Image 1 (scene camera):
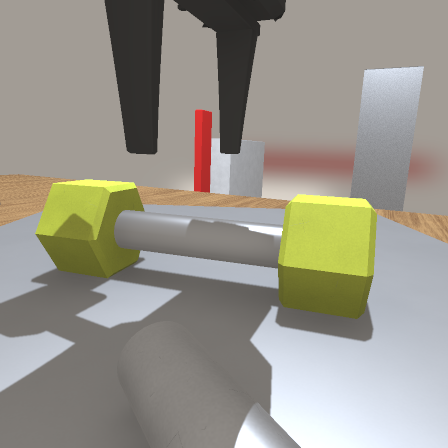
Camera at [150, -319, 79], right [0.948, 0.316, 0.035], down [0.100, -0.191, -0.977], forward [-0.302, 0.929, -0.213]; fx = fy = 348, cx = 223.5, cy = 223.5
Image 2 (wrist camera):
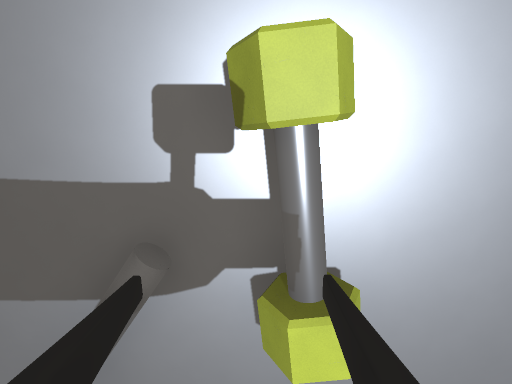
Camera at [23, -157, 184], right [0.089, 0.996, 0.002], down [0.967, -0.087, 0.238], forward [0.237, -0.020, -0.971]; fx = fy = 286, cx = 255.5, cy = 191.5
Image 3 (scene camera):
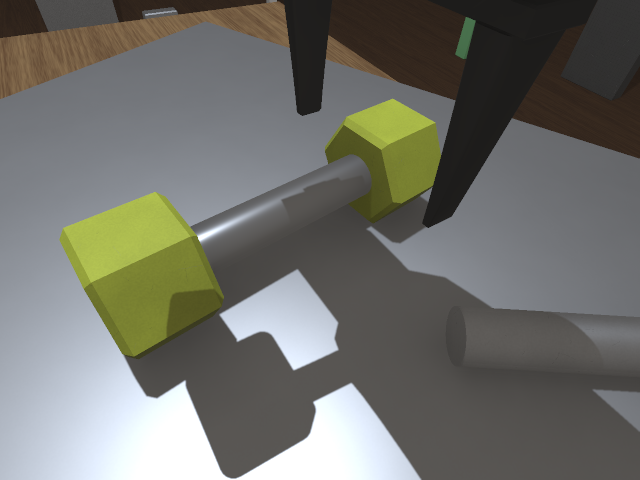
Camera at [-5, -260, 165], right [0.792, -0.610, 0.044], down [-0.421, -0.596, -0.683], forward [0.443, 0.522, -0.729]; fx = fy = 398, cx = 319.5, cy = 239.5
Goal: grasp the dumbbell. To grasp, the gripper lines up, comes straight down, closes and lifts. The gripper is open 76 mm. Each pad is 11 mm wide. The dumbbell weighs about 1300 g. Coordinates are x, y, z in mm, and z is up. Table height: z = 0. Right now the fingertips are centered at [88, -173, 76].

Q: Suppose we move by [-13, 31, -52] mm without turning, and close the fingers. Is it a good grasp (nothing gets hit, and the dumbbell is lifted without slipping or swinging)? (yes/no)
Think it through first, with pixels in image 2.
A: Open fingertips: [224, 212] and [354, 211]
Their height above the table: 24 mm
Way in: clear.
The fingers overlap it by 16 mm from their tips.
Width at the pads: 24 mm
Once gripped, the pads press on it about 5° from head-on.
Weight: about 1300 g
Center of mass: [302, 213], 1 mm horizontally from the middle of where it's gripped
The pads can hold that.
Answer: yes
